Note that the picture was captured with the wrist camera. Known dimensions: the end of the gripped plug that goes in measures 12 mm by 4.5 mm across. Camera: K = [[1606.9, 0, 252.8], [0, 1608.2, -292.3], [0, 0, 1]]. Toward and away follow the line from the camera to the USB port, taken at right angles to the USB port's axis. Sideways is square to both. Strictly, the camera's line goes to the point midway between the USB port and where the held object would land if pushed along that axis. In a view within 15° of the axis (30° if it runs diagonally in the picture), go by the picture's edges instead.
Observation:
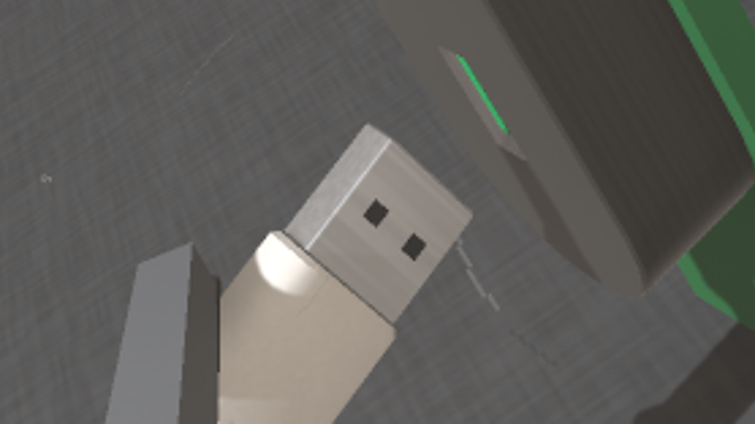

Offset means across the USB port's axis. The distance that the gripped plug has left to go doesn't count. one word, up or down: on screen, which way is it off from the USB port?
down
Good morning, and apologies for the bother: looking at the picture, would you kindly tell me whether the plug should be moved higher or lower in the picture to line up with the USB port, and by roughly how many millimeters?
Higher, by 1 mm
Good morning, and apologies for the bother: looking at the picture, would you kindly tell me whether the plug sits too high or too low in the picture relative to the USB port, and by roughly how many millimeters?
Too low, by 1 mm
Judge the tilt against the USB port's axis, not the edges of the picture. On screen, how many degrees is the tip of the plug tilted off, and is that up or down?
10.2°, up
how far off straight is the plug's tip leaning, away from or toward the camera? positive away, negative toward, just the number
-7.3°
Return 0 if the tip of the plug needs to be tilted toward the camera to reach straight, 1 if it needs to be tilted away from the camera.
1
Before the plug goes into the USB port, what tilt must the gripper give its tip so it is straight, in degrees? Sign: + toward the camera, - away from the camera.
-7.3°
